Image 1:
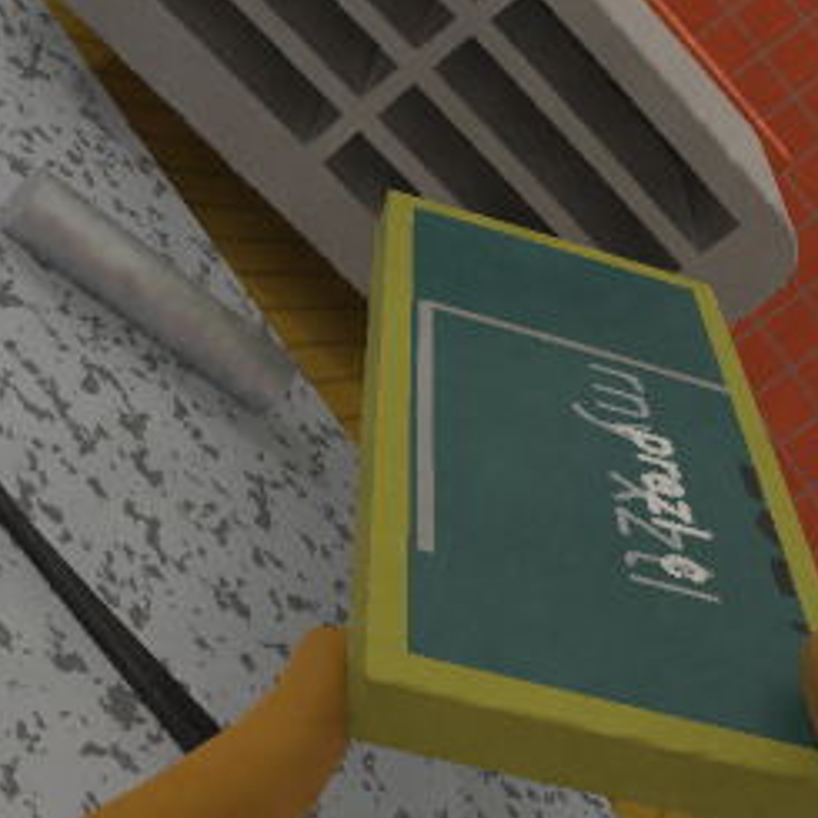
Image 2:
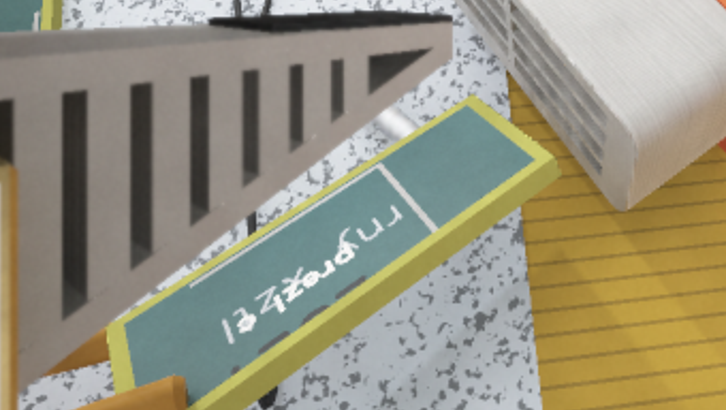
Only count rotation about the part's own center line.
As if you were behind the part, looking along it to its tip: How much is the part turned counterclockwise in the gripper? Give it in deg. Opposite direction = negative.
-20.0
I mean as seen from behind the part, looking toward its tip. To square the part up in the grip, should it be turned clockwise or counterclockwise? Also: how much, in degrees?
20.0 deg counterclockwise
